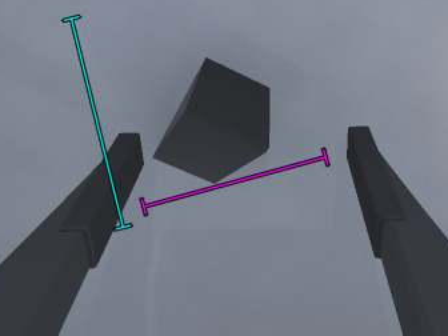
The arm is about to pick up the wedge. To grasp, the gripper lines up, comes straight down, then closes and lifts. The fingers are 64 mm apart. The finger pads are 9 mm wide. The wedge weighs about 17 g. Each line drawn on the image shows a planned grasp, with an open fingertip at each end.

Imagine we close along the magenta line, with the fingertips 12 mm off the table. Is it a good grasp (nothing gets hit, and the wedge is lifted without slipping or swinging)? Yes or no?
No
